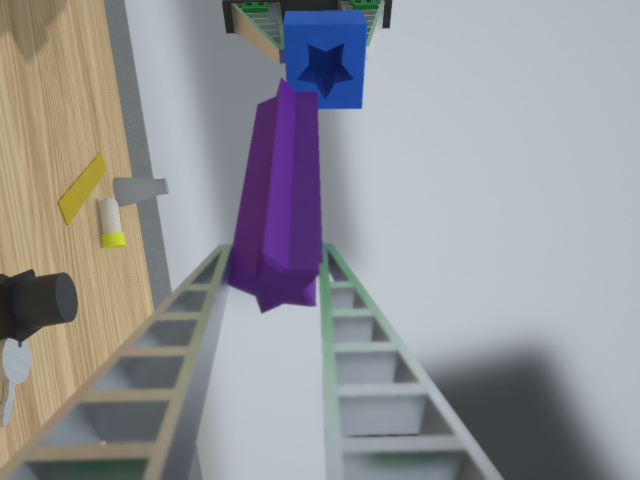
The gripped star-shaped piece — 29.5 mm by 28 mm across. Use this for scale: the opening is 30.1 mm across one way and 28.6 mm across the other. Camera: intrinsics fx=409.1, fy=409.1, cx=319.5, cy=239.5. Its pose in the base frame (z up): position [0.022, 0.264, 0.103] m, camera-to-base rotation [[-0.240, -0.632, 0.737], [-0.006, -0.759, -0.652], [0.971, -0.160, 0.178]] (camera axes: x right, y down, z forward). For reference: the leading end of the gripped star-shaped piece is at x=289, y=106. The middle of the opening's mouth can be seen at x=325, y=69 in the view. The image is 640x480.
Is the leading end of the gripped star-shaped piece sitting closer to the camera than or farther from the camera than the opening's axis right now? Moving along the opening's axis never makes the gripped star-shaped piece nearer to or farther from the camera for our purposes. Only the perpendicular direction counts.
farther

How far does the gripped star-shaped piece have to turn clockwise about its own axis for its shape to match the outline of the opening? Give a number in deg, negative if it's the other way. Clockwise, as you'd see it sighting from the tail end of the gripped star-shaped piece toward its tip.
-25

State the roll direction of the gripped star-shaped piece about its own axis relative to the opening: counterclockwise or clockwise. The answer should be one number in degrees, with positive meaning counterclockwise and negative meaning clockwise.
-25

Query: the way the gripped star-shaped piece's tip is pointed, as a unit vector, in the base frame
[0.97, 0.09, 0.22]

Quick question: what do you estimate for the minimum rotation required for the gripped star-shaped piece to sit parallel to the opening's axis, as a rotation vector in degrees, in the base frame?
[1, 0, -5]

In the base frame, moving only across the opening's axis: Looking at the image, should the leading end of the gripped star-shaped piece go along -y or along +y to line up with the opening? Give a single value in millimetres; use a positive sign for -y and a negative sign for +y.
-10.2

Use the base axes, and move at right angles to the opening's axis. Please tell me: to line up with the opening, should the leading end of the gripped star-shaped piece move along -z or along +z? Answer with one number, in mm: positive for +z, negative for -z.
17.7

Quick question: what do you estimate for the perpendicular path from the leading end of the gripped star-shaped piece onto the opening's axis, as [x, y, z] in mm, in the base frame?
[-3.9, 10.2, 17.7]

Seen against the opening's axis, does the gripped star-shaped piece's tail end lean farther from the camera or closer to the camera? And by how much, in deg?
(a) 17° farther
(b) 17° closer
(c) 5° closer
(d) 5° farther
d

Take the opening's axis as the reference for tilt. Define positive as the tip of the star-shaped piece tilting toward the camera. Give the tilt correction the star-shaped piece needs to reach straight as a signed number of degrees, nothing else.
-5
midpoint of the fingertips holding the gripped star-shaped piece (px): x=276, y=253
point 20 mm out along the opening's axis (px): x=326, y=83
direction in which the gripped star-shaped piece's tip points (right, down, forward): [-0.02, -0.72, 0.70]
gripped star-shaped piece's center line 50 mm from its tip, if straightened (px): x=285, y=157
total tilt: 5°
